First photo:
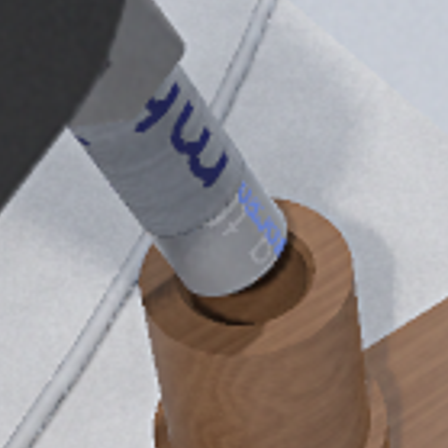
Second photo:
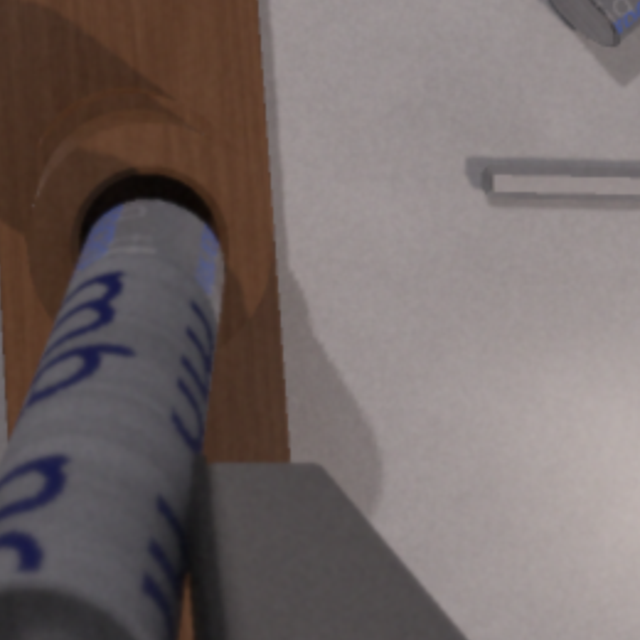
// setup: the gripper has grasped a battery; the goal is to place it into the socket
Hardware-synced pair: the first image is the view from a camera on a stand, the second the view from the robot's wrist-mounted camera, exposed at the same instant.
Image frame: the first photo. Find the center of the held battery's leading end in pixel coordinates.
(234, 249)

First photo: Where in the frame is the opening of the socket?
(245, 272)

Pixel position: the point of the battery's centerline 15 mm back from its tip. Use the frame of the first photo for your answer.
(173, 165)

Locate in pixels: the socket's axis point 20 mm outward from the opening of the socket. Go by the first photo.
(225, 148)

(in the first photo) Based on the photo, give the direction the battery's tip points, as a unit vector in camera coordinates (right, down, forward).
[0.50, 0.74, 0.45]

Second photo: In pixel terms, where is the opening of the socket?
(149, 245)

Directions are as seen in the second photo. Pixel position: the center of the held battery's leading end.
(153, 263)

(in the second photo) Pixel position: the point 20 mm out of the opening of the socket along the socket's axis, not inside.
(165, 286)

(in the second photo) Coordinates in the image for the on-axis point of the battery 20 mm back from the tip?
(124, 379)

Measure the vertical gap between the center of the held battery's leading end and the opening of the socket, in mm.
4.5 mm

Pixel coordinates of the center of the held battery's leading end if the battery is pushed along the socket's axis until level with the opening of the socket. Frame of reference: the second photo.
(150, 255)

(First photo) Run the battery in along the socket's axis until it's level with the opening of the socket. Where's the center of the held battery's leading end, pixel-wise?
(238, 276)

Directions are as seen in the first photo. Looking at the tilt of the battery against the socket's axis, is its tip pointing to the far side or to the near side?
near side

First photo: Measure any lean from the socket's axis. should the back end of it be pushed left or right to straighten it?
right

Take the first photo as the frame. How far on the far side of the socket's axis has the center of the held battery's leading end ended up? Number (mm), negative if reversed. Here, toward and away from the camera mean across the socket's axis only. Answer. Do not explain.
-0.5

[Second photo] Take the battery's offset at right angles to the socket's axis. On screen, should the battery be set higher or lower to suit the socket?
higher

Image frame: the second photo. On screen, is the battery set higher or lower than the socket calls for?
lower
